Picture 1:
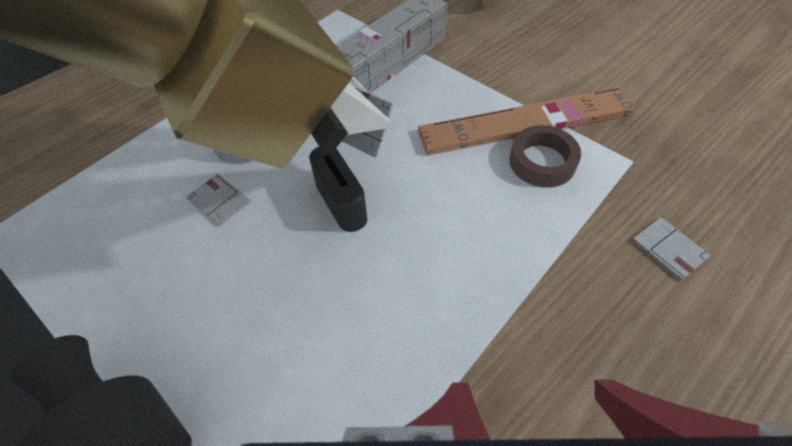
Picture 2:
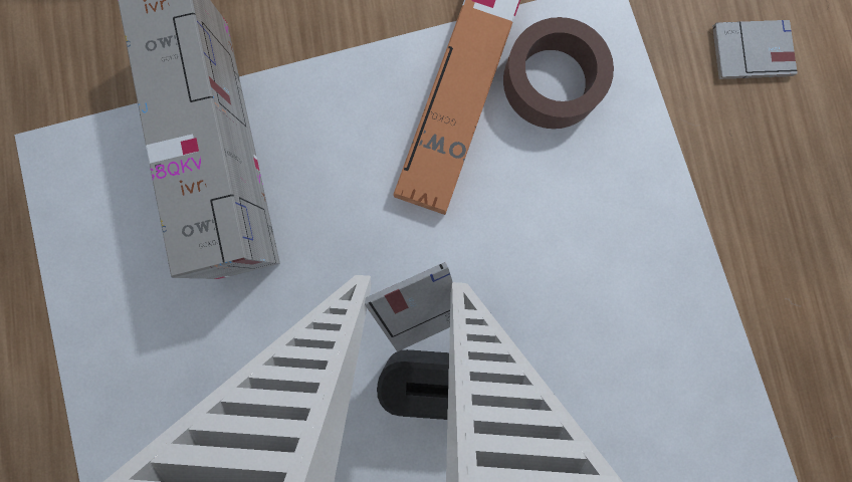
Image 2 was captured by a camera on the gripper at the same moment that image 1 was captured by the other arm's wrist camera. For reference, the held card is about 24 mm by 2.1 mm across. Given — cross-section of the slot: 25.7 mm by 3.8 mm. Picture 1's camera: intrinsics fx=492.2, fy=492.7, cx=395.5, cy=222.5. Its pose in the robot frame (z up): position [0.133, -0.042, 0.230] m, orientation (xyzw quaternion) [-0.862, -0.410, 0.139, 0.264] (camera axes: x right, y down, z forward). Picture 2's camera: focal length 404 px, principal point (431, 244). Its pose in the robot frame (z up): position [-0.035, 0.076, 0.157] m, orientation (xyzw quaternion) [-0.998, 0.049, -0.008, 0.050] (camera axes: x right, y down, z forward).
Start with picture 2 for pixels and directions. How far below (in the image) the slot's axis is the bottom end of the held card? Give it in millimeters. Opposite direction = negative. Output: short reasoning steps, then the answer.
Leading end at (430, 333), slot at (445, 391)
Gap along the axis ≈ 0.9 mm
Pushed straight in, it lands at (430, 333)
Its miss has a component of 58.5 px toward the top of the picture
Scale that way ≈ 3.14 px/mm
Offset = 58.5 / 3.14 = 18.6 mm
Final answer: -18.6
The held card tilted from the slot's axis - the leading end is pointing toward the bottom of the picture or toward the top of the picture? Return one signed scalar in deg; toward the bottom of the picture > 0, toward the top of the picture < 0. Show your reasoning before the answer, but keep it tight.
Leading end at (430, 333)
30 mm back along its center line: (407, 286)
If it were straight, that would be at (431, 347)
The difference has a component of 59.7 px toward the top of the picture
At about 3.89 px/mm, that's 59.7 / 3.89 = 15.3 mm
Its back end leans asin(15.3 / 30) = 31° that way, so its leading end points toward the bottom of the picture
Final answer: 31
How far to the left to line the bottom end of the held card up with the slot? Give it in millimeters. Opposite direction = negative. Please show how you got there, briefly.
Leading end at (430, 333), slot at (445, 391)
Gap along the axis ≈ 0.9 mm
Pushed straight in, it lands at (430, 333)
Its miss has a component of 15.6 px to the left
Scale that way ≈ 3.07 px/mm
Offset = 15.6 / 3.07 = 5.1 mm
Final answer: -5.1
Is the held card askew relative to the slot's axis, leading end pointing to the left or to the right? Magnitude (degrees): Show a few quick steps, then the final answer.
Leading end at (430, 333)
30 mm back along its center line: (407, 286)
If it were straight, that would be at (431, 347)
The difference has a component of 24.4 px to the left
At about 3.84 px/mm, that's 24.4 / 3.84 = 6.4 mm
Its back end leans asin(6.4 / 30) = 12° that way, so its leading end points to the right
Final answer: 12° right
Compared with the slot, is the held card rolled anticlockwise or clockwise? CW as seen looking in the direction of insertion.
Anticlockwise
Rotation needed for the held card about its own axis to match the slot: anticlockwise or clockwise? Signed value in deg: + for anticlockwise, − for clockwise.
-29
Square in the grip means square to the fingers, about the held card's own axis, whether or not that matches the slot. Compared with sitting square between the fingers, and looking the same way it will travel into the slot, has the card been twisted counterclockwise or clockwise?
counterclockwise
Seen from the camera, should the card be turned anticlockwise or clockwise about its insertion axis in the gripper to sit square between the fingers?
Clockwise
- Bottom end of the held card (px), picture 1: (358, 149)
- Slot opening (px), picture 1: (334, 169)
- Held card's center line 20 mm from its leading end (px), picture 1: (368, 116)
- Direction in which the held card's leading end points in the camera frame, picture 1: [-0.29, 0.85, 0.43]
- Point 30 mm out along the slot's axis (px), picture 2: (451, 423)
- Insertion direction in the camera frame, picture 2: [-0.01, 0.10, 0.99]
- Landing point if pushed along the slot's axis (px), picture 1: (358, 150)
